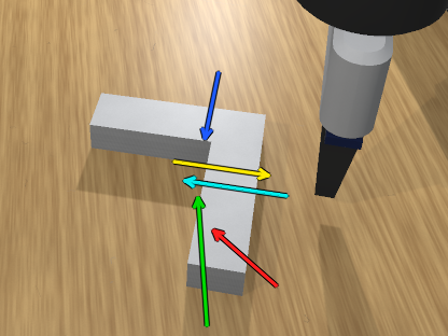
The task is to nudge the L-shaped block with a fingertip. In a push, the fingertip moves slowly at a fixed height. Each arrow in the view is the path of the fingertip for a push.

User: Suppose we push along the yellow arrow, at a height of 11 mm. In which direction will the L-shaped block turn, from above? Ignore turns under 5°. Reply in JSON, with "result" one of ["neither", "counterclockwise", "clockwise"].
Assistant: {"result": "neither"}

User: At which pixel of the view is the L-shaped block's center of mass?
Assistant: [198, 167]
